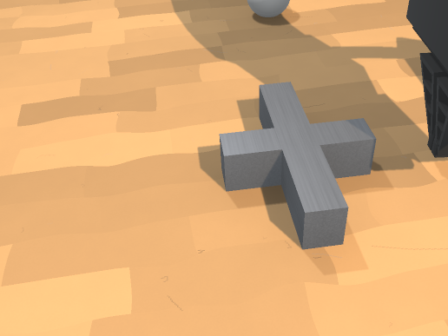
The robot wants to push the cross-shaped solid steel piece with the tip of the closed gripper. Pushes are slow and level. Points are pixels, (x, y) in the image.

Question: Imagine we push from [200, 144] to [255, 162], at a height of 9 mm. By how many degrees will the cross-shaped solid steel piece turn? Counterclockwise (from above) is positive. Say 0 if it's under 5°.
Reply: 23
